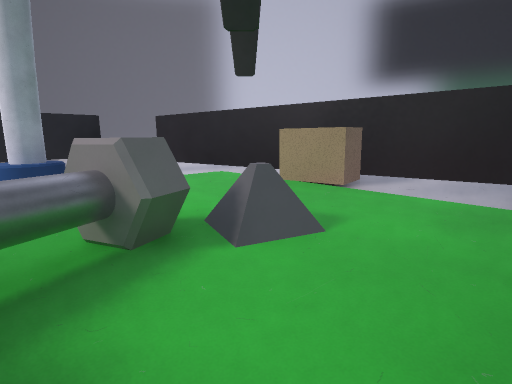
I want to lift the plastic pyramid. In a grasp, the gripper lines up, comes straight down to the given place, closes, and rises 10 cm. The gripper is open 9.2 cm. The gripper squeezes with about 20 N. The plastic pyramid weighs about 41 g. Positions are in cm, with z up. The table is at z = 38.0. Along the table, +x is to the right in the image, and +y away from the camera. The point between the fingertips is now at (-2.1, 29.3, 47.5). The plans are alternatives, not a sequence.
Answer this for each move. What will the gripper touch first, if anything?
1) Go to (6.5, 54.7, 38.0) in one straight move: The box
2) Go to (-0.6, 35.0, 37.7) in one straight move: The plastic pyramid
